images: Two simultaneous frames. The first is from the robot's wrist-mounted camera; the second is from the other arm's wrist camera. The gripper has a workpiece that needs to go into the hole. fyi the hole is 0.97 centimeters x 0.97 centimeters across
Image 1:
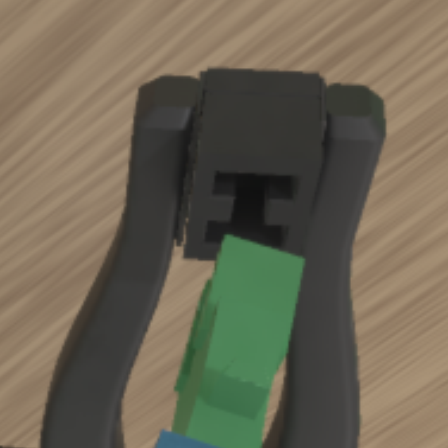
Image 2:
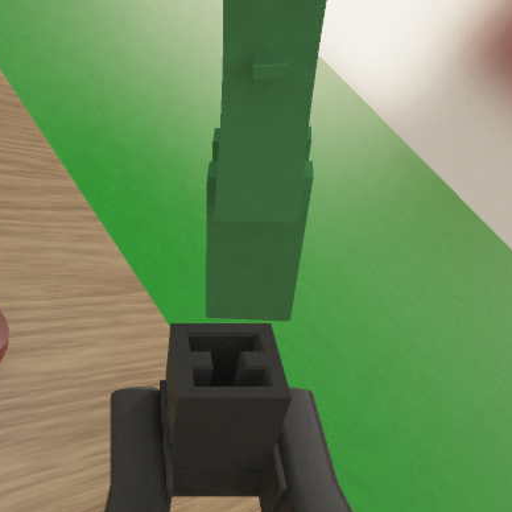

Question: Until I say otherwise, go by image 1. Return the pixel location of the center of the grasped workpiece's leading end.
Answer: (250,277)

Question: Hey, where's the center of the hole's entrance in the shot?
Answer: (249,212)

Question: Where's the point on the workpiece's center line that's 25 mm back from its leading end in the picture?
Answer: (216,419)

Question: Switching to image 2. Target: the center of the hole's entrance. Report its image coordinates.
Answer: (227,358)

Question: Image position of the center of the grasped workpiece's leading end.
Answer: (248,293)

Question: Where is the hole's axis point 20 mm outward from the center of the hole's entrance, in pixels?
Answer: (253,226)

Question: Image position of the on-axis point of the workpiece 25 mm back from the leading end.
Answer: (267,68)

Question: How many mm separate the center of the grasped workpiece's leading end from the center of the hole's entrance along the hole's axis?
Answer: 11.9 mm

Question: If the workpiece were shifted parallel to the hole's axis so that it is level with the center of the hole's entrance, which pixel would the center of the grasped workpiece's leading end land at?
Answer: (233,365)

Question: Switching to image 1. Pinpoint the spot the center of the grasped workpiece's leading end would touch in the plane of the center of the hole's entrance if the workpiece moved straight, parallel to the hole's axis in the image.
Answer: (252,223)

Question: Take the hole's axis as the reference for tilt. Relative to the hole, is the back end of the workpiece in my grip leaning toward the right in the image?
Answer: No

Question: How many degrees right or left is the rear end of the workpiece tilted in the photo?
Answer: 7° left.

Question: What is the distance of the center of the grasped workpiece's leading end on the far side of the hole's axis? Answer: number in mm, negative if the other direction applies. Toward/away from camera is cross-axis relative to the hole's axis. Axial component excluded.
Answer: +1.5

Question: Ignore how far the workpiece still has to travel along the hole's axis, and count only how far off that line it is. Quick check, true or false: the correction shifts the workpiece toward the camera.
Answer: True

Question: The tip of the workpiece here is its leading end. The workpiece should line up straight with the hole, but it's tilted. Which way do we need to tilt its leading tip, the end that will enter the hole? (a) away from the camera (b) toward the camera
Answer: a

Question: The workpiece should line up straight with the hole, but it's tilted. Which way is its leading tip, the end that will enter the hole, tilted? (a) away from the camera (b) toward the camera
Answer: b

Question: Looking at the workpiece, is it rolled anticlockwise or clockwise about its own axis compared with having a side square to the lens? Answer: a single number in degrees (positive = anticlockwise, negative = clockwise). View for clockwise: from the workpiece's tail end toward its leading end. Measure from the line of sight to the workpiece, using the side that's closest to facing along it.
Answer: -10

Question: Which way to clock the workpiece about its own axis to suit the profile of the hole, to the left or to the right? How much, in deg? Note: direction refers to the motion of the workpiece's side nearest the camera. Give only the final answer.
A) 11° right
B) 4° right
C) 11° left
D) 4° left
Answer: C

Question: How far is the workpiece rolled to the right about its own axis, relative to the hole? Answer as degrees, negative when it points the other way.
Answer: +11
